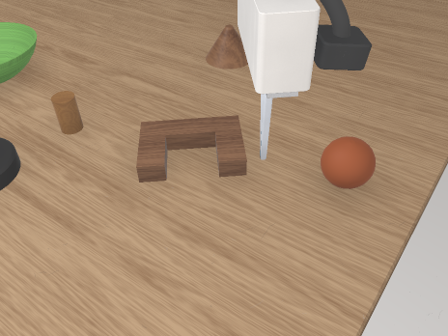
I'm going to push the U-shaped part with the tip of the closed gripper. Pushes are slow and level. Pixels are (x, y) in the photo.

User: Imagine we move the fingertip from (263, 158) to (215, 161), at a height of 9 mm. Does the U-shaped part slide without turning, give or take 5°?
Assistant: No.
